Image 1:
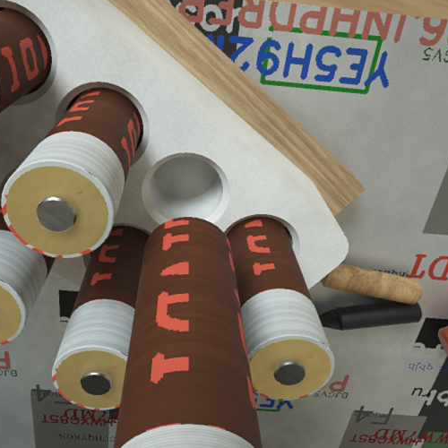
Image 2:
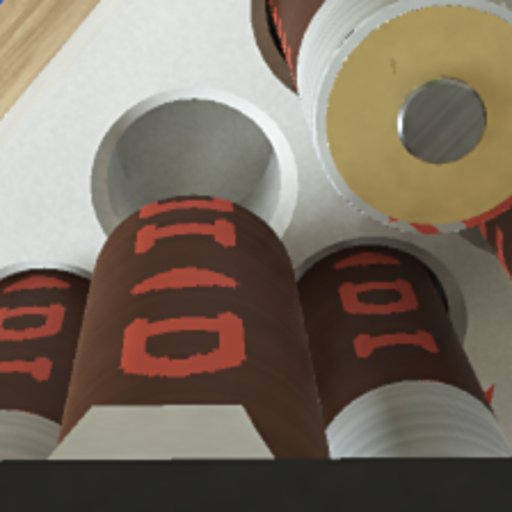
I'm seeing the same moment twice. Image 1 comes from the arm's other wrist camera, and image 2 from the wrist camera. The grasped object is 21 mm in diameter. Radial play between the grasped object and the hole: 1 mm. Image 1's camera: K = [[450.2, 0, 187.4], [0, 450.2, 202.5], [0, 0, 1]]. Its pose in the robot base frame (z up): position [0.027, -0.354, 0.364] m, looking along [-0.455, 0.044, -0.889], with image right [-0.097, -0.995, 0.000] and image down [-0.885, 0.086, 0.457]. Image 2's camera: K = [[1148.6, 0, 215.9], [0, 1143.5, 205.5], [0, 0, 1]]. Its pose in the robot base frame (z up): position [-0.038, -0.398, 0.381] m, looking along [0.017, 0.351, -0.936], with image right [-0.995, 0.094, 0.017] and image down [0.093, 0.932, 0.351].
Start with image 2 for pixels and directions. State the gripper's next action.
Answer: It's lined up and straight, so guide it straight in.
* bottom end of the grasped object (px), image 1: [187, 254]
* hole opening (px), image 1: [185, 194]
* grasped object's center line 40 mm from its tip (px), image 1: [187, 391]
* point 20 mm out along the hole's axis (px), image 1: [185, 227]
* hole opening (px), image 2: [194, 187]
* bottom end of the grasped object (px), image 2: [193, 288]
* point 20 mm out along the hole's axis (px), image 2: [194, 246]
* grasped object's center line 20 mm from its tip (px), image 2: [193, 384]
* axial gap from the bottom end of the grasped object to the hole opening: 32.9 mm
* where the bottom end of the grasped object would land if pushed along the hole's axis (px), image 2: [194, 183]
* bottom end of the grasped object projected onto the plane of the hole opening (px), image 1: [187, 194]
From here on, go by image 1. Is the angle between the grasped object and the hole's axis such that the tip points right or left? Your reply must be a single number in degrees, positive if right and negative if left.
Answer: 0.0
